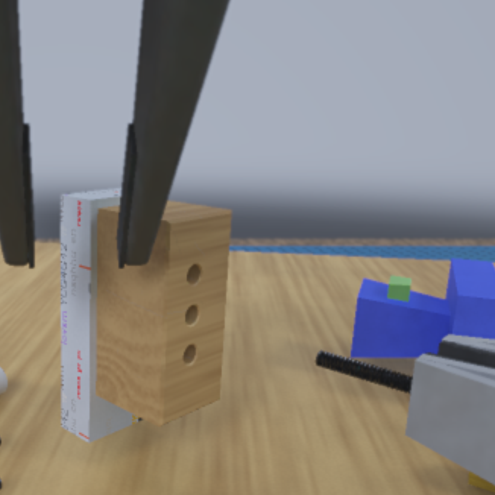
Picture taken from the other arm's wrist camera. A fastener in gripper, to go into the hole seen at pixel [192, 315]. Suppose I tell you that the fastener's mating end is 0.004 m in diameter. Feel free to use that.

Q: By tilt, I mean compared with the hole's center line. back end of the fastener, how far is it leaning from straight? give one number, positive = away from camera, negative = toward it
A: +3°
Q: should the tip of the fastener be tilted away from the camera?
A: yes
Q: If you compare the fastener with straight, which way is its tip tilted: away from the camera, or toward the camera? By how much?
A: Toward the camera, 3 degrees
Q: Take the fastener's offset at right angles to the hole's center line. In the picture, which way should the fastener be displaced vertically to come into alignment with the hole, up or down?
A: Up
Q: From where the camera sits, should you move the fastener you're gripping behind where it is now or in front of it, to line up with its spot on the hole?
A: In front
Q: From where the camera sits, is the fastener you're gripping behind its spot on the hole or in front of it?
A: Behind
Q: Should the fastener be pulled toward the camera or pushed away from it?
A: pulled
